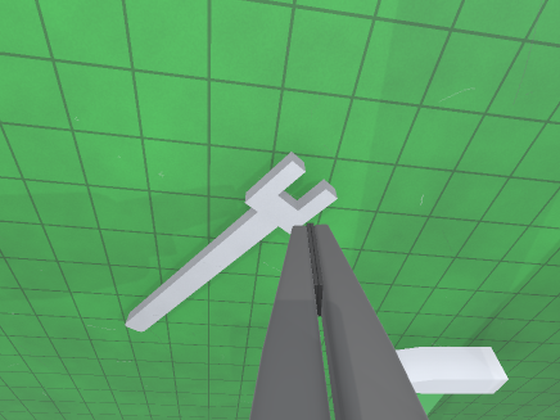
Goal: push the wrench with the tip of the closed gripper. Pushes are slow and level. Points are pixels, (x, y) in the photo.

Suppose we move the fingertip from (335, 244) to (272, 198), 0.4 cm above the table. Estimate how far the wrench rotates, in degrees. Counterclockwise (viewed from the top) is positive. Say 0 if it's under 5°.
18
